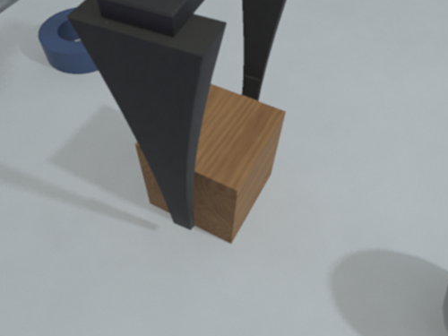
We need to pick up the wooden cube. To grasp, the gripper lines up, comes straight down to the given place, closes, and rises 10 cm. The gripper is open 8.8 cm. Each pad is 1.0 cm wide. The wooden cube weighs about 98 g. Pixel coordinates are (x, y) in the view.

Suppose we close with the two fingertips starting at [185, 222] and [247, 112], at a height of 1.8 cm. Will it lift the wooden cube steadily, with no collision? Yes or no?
Yes
